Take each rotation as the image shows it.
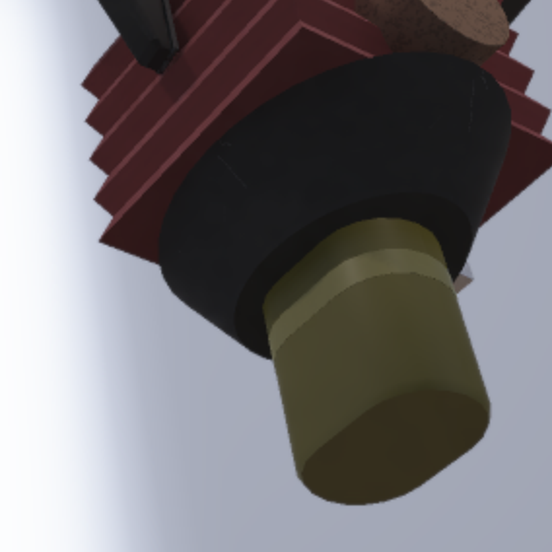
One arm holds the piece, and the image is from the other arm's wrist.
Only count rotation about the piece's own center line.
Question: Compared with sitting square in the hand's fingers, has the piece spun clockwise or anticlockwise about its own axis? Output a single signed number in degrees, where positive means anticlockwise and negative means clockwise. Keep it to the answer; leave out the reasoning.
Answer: -5.9

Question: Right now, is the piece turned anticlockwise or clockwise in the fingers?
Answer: Clockwise
